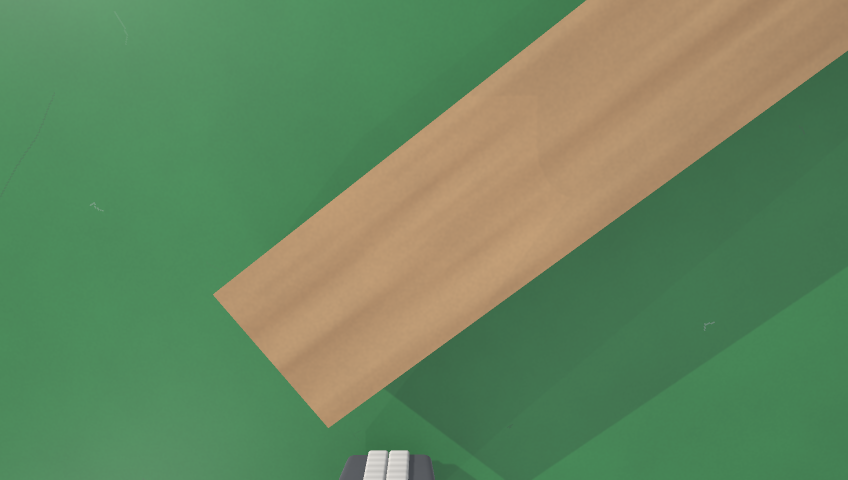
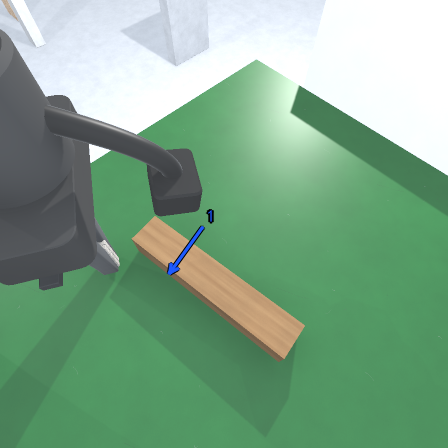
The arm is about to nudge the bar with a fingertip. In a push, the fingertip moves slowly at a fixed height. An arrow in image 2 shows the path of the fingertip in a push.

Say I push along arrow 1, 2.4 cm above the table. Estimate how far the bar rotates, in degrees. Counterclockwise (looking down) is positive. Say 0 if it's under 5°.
27

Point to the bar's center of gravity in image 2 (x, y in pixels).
(212, 284)
